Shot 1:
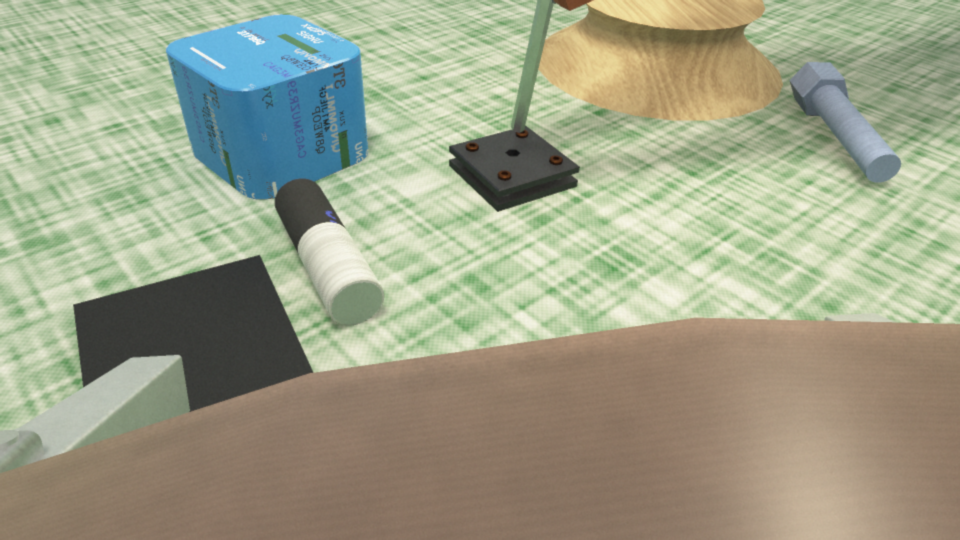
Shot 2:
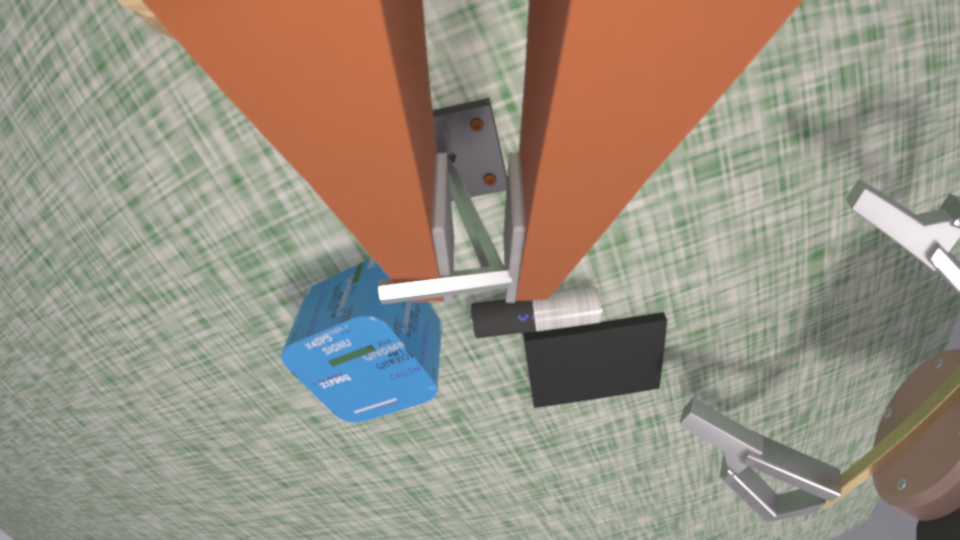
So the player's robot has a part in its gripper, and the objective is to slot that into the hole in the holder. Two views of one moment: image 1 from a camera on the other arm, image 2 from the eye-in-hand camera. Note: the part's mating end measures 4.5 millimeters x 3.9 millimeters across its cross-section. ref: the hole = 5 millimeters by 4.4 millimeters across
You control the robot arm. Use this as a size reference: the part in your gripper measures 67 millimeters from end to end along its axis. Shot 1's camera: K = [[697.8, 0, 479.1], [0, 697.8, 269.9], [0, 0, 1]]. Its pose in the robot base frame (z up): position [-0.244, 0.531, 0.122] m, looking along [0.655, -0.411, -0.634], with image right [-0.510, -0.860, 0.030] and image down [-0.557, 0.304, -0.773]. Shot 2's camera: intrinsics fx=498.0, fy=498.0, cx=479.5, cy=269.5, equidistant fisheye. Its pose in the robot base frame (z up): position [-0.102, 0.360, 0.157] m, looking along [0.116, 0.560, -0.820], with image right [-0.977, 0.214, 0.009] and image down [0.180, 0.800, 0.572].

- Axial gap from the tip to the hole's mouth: 8.3 mm

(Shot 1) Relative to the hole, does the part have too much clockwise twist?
Yes.

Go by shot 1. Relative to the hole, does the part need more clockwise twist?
No.
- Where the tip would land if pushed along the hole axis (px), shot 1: (515, 152)
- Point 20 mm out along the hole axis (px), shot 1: (516, 95)

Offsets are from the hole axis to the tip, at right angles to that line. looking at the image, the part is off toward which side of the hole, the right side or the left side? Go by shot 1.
the right side

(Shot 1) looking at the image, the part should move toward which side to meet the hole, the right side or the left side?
the left side

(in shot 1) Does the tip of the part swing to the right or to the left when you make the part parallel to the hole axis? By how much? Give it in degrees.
Right, 7°

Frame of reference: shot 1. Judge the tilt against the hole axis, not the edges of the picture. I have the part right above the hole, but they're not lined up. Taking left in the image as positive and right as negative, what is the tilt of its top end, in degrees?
-7°
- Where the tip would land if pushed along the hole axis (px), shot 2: (447, 154)
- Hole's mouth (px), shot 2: (448, 157)
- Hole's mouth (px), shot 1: (512, 152)
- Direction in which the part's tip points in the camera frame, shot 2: [-0.21, -0.52, 0.83]
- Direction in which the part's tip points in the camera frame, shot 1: [-0.14, 0.64, 0.75]
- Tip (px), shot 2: (446, 164)
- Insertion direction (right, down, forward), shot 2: [-0.01, -0.57, 0.82]

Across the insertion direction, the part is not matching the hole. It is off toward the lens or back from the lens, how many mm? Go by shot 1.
Back from the lens, 0.7 mm.

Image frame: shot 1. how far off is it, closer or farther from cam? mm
farther, 0.7 mm

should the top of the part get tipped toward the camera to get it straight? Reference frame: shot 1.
no
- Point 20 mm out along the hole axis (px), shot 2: (445, 183)
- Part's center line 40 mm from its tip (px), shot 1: (543, 12)
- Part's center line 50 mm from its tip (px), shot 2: (481, 241)
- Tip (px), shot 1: (517, 128)
